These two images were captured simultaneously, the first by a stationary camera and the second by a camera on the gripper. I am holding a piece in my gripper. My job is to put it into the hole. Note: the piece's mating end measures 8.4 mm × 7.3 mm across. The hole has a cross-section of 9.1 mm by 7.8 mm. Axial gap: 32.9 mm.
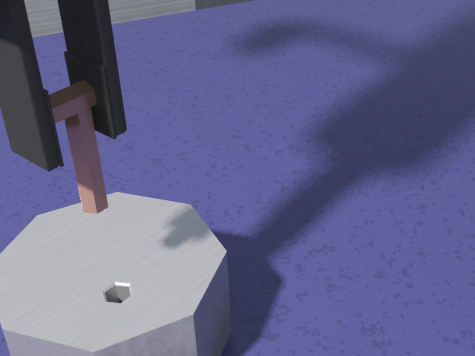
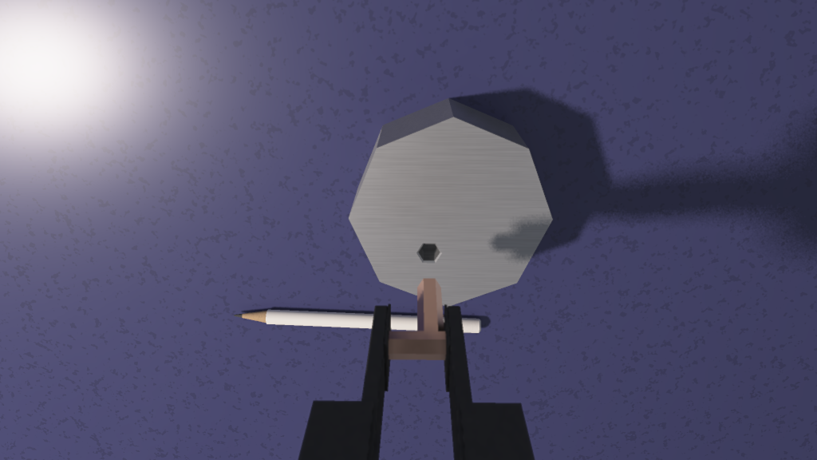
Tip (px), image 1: (95, 207)
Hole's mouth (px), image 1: (117, 292)
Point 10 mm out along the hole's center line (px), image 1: (113, 268)
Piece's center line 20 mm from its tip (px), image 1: (84, 149)
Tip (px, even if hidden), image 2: (429, 286)
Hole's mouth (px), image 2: (429, 253)
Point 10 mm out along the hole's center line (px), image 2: (429, 264)
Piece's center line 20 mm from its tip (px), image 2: (430, 317)
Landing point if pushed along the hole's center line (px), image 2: (427, 247)
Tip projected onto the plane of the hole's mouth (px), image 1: (111, 289)
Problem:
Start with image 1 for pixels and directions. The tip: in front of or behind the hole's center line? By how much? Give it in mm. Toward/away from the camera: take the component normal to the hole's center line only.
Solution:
Behind, 1.9 mm
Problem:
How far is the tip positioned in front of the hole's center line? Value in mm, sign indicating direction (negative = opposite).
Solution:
-1.9
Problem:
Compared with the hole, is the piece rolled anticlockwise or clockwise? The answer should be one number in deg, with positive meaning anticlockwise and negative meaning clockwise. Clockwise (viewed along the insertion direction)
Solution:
0.0
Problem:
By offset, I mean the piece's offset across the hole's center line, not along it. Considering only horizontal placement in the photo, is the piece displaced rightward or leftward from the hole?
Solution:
It's displaced leftward.
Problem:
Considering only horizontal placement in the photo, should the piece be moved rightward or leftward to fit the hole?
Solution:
It should be moved rightward.
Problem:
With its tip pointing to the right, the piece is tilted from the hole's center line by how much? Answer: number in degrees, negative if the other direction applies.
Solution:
0.0
